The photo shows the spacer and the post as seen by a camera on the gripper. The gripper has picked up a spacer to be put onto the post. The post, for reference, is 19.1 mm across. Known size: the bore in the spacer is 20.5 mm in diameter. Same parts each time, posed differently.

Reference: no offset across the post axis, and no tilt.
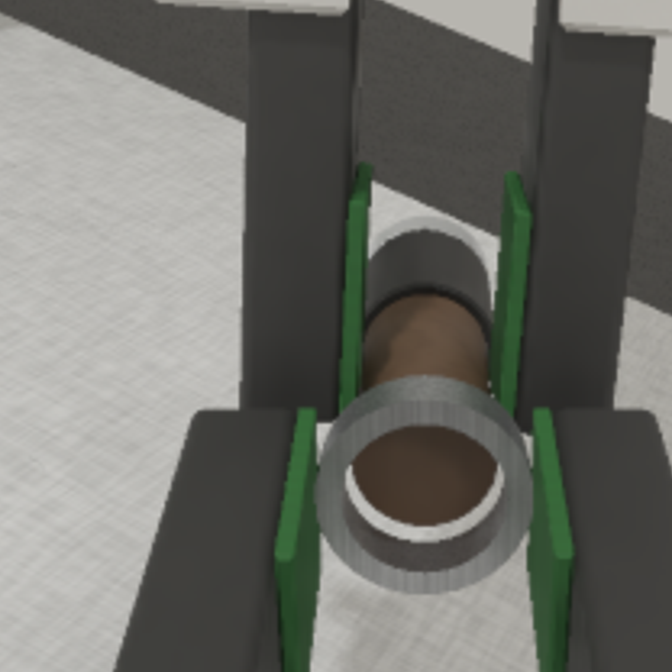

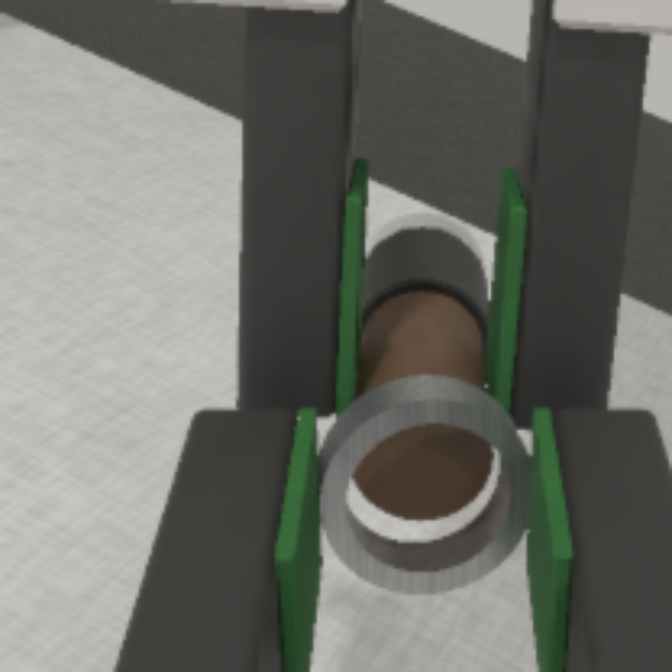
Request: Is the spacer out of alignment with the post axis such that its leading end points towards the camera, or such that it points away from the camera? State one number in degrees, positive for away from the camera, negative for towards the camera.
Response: 0.3
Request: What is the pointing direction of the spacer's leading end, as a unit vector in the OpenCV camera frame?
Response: [-0.16, -0.34, 0.93]
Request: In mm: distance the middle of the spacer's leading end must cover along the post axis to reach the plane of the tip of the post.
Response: 3.8 mm

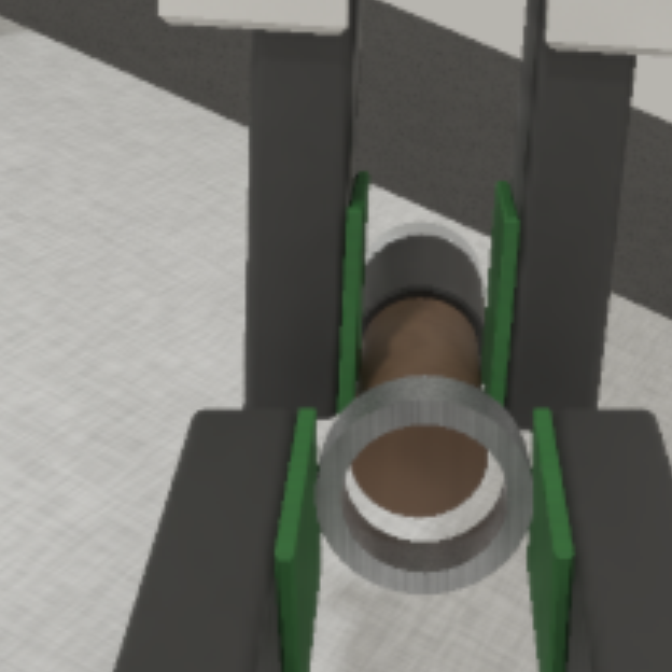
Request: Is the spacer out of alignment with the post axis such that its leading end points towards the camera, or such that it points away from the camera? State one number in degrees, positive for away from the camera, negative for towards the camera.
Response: -0.1
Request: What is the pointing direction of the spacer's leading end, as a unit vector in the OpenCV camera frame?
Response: [-0.02, -0.35, 0.94]
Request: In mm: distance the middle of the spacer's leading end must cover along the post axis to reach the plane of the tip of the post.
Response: 11.6 mm

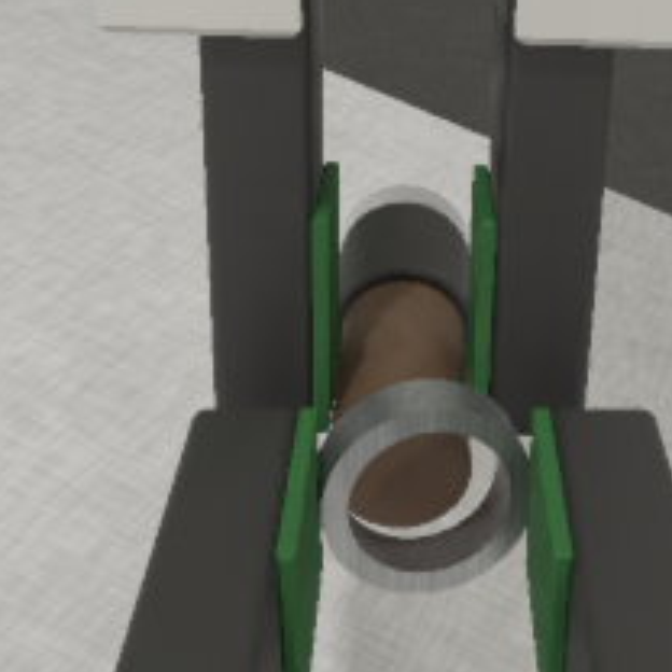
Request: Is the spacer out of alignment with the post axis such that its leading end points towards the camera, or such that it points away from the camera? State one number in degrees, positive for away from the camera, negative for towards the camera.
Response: 0.7
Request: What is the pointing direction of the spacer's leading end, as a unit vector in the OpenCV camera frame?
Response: [-0.21, -0.43, 0.88]
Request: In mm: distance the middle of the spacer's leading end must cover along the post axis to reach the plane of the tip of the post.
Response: 4.4 mm

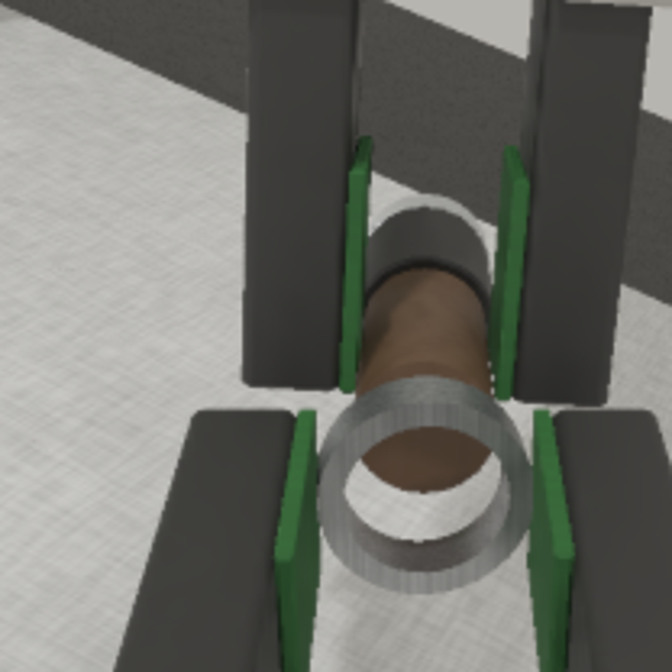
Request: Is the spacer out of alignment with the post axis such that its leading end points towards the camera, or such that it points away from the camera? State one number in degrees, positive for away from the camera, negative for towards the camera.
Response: -1.3
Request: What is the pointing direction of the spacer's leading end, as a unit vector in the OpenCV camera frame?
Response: [-0.10, -0.37, 0.92]
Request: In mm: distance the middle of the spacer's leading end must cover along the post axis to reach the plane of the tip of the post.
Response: 6.1 mm

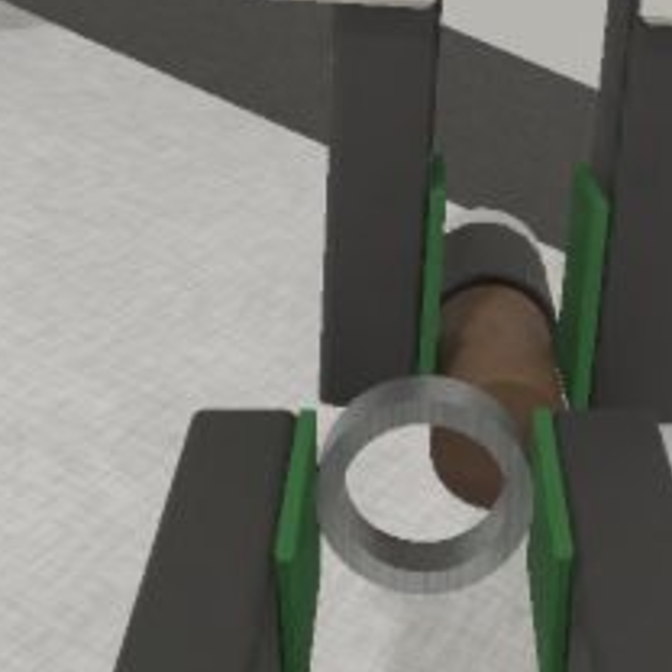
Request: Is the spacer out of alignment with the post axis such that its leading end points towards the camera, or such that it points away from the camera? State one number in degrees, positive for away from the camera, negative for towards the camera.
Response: 0.0
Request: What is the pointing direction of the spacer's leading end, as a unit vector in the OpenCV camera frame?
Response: [-0.01, -0.35, 0.94]
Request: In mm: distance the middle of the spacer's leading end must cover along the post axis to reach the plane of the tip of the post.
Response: 6.0 mm
